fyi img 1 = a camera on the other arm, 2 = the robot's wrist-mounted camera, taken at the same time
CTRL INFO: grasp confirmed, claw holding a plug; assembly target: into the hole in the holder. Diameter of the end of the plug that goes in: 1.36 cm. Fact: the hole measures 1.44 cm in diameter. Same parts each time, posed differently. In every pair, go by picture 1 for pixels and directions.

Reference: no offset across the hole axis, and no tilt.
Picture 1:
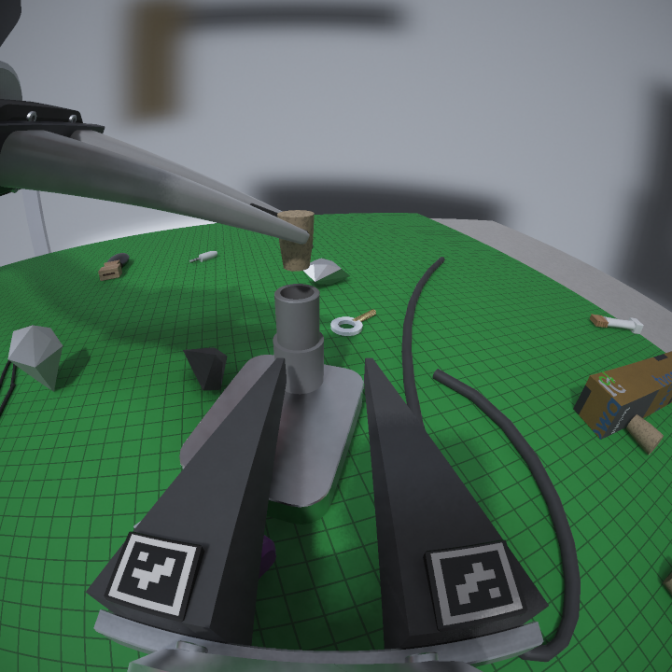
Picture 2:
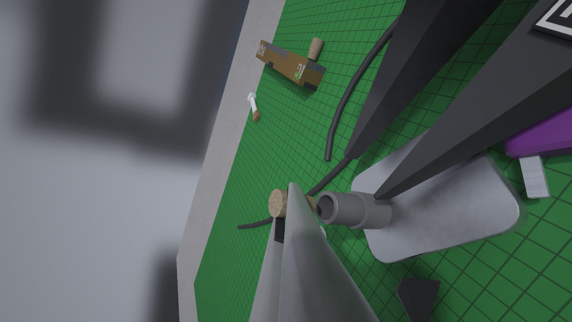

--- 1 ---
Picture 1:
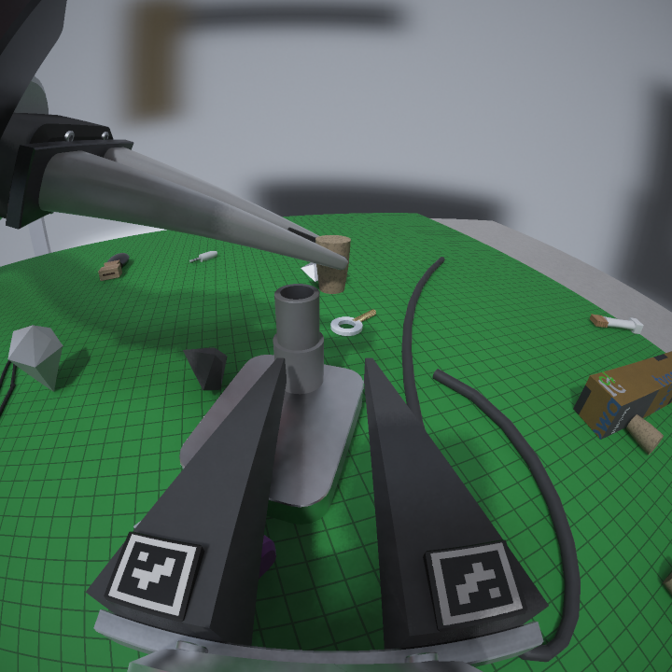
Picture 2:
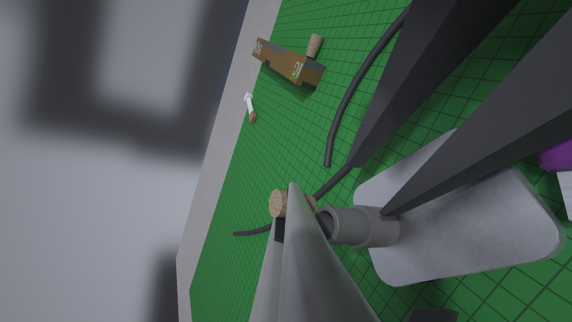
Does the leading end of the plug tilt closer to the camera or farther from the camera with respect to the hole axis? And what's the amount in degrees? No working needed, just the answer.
1.7° closer
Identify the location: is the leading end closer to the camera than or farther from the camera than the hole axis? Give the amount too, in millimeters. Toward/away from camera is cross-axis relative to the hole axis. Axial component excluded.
2.4 mm farther
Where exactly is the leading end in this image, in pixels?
(331, 289)
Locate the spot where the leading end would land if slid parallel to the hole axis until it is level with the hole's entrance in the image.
(331, 289)
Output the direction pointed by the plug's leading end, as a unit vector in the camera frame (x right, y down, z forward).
[-0.03, 0.87, 0.50]

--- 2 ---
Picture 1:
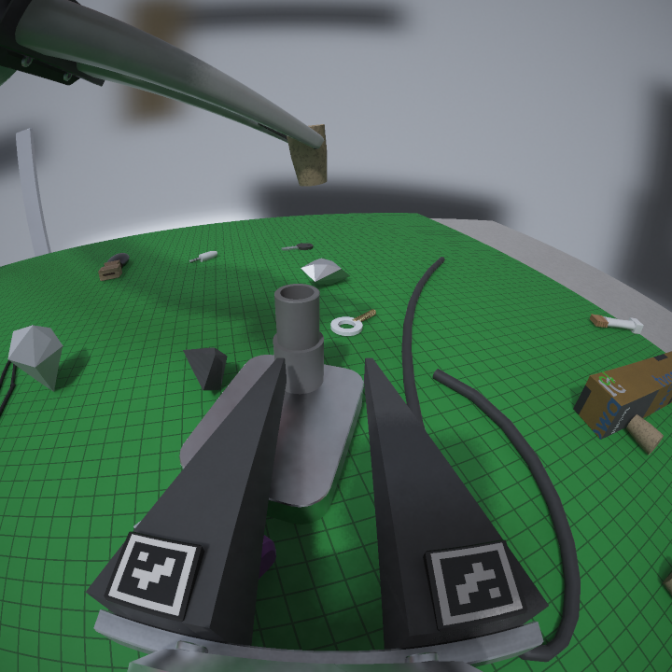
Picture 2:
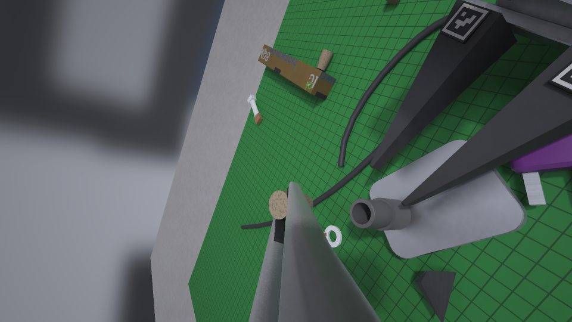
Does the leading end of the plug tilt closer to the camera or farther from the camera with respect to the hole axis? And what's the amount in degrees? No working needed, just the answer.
5.4° farther
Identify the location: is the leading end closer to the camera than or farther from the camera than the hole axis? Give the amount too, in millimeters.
1.4 mm farther
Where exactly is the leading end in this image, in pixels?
(313, 182)
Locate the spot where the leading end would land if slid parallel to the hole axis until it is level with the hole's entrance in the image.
(312, 290)
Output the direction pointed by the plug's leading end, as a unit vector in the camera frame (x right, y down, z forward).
[0.12, 0.79, 0.61]

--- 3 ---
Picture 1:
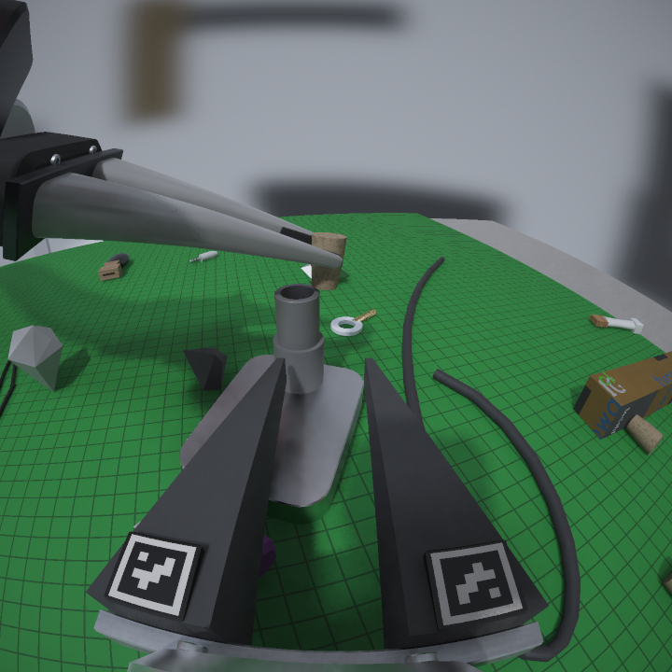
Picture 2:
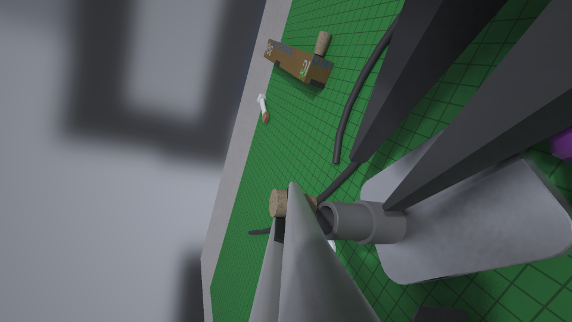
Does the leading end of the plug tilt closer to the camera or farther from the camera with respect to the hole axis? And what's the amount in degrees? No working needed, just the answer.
5.6° closer
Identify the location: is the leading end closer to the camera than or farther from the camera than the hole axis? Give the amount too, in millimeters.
2.5 mm farther
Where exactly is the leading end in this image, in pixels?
(324, 286)
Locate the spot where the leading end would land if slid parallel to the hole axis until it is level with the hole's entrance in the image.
(324, 289)
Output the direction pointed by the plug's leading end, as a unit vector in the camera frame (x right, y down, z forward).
[-0.10, 0.90, 0.43]
